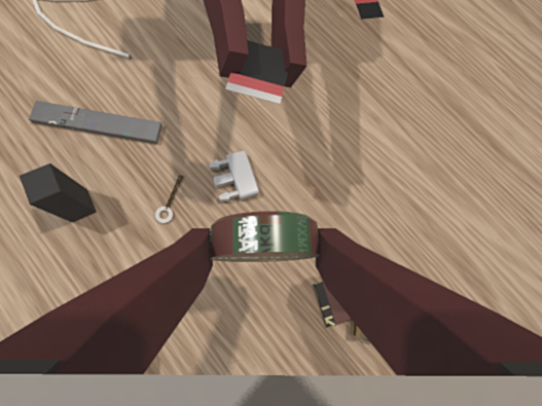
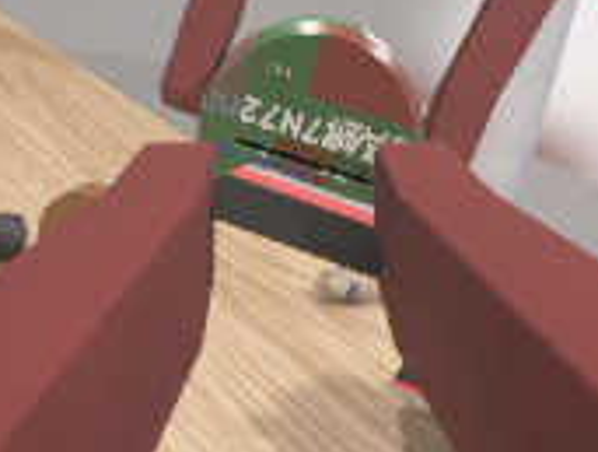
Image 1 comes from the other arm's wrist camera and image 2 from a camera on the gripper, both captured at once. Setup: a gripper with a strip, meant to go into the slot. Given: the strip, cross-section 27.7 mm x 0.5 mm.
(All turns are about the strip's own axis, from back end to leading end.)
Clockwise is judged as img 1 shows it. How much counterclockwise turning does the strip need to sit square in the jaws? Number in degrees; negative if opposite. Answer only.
-16
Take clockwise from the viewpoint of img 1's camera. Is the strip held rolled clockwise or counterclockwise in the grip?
counterclockwise
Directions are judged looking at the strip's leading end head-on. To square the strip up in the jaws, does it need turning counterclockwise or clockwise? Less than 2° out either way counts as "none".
clockwise
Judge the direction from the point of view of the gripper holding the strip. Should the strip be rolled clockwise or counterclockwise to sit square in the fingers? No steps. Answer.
counterclockwise
